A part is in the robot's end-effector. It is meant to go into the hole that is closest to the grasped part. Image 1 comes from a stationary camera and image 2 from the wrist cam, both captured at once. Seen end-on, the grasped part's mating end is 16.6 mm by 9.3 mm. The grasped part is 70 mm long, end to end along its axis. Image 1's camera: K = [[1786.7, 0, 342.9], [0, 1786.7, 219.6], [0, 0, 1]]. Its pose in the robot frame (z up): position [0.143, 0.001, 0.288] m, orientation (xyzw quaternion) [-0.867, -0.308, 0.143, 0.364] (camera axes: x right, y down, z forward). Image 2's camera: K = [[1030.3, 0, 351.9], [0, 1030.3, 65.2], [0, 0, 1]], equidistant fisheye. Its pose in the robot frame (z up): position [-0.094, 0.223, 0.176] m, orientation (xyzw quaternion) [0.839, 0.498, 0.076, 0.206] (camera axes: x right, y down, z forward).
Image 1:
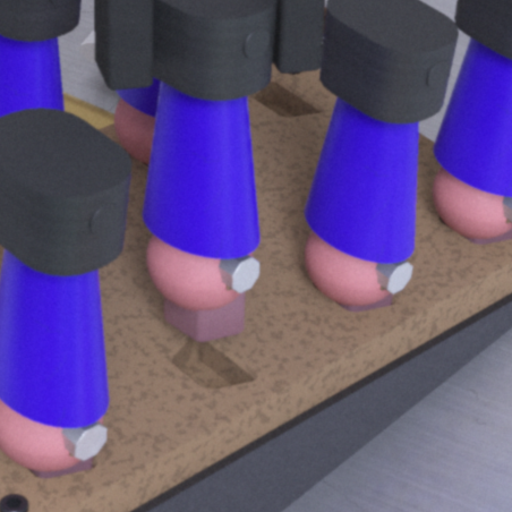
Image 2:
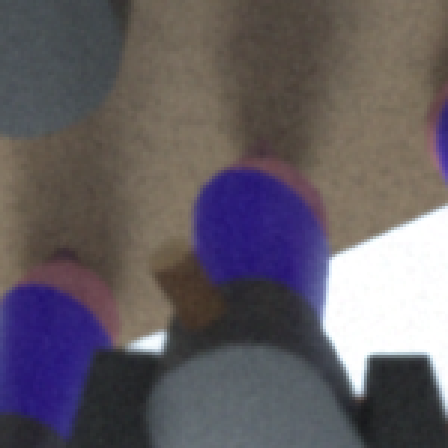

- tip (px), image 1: [198, 322]
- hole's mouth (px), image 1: [207, 362]
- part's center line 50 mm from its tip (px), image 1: [203, 90]
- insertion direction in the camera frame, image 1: [-0.12, 0.81, 0.58]
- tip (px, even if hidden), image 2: [262, 188]
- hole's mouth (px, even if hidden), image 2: [265, 209]
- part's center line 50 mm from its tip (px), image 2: [261, 351]
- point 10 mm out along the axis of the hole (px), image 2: [267, 238]
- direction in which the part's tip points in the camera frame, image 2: [-0.08, -0.27, 0.96]
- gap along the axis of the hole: 4.9 mm
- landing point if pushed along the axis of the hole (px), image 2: [262, 175]
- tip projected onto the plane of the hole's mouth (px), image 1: [196, 341]

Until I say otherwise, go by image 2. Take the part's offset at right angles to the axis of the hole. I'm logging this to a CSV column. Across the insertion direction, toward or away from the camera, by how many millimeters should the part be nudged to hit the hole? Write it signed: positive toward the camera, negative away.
-6.3

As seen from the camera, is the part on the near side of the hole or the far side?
near

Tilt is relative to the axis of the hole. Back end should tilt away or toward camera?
away

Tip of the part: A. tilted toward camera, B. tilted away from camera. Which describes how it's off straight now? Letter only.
B

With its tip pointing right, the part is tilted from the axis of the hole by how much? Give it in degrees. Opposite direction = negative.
2
